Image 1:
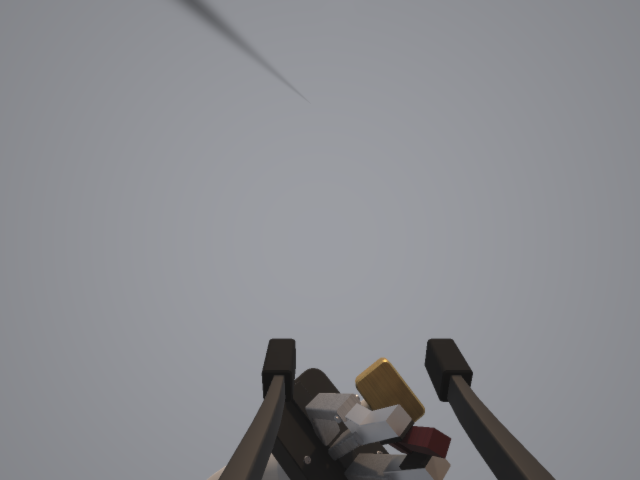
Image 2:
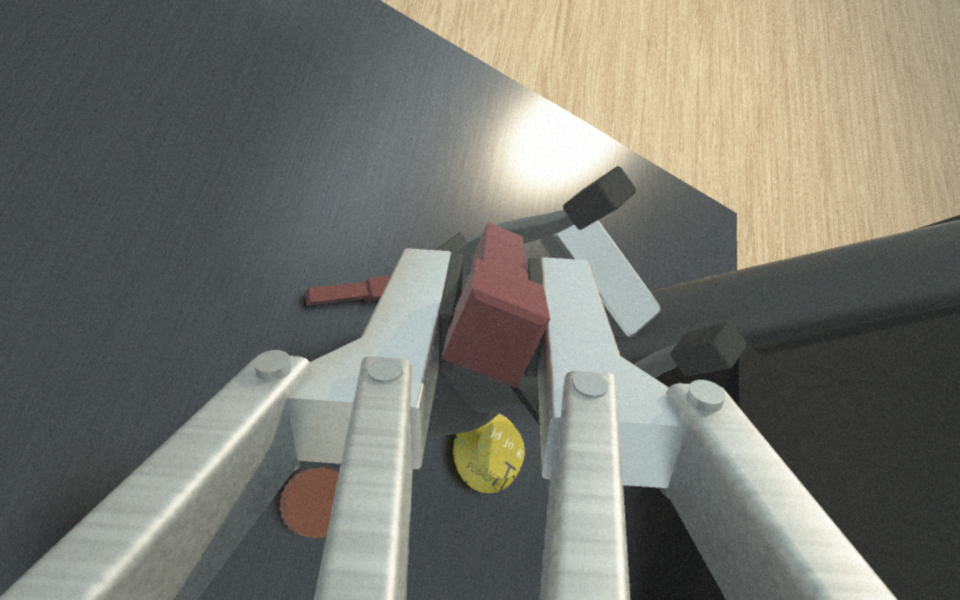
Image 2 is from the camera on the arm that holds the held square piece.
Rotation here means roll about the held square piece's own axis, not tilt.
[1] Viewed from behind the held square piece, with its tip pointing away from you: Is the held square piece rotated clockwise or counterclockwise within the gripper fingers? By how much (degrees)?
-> 19° clockwise
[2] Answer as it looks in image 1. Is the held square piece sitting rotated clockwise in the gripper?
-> no
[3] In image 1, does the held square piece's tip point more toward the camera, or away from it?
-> toward
